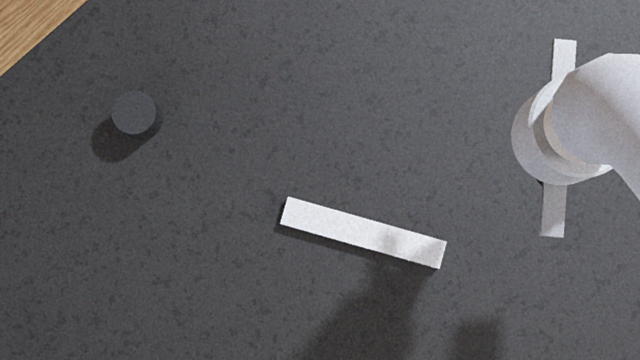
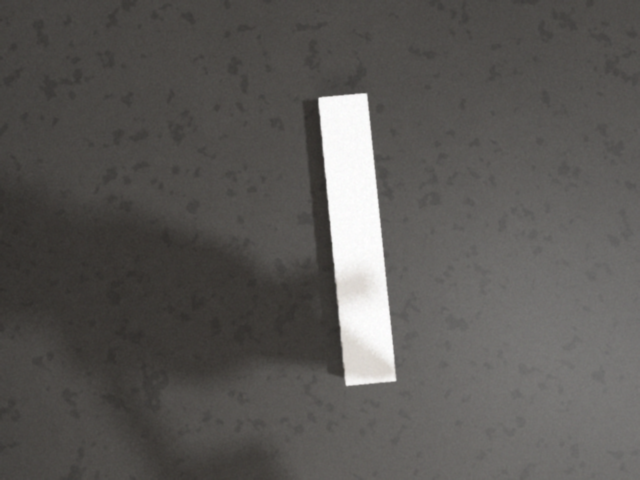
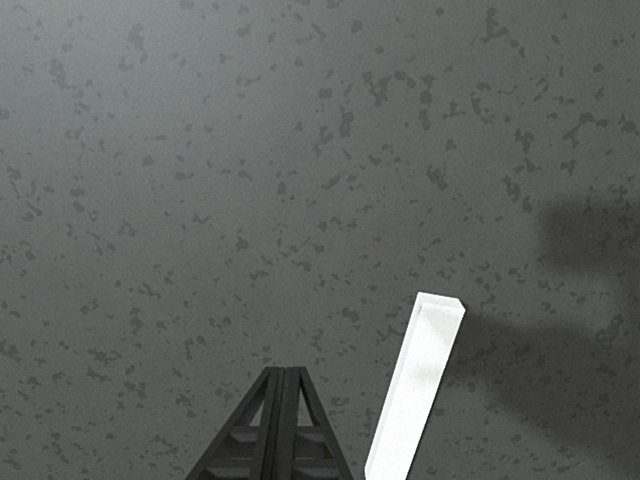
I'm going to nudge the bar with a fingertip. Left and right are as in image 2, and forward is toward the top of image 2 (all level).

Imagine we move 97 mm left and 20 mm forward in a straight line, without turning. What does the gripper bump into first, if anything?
Nothing
